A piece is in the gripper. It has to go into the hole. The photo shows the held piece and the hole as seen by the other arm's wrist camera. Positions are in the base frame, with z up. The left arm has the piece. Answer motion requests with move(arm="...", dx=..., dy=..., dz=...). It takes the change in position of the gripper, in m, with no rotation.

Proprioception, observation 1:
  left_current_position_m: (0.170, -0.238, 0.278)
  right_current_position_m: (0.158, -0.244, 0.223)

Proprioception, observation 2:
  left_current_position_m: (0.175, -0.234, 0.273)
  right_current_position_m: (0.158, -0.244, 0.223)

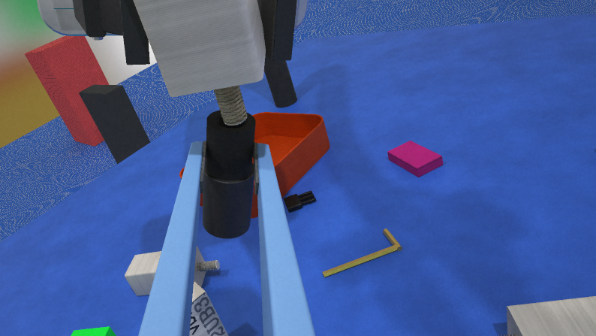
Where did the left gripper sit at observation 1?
(0.170, -0.238, 0.278)
